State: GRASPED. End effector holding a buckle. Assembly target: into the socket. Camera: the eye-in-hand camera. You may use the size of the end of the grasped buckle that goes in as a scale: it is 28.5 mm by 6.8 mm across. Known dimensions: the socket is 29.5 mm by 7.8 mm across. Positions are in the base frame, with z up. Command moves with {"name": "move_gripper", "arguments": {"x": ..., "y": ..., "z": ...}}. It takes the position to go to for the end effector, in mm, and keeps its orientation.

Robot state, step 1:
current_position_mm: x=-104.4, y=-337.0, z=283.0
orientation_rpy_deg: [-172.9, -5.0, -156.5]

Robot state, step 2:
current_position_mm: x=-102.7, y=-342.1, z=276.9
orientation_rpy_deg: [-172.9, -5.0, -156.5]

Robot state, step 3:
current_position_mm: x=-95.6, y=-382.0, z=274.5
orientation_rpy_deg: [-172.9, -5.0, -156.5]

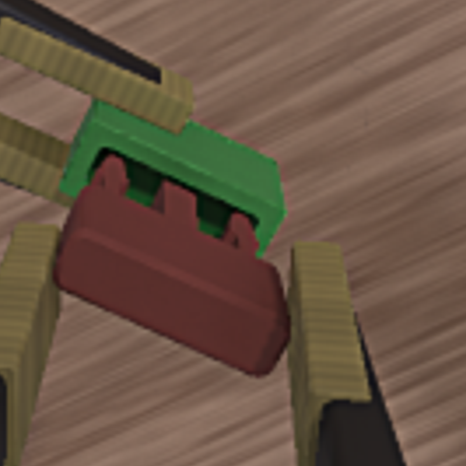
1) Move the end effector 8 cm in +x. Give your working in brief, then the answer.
Now at x=-95.6, y=-382.0, z=274.5
Move by x=80.0, y=0.0, z=0.0
x: -95.6 + 80.0 = -15.6
y: -382.0 + 0.0 = -382.0
z: 274.5 + 0.0 = 274.5
So: {"name": "move_gripper", "arguments": {"x": -15.6, "y": -382.0, "z": 274.5}}
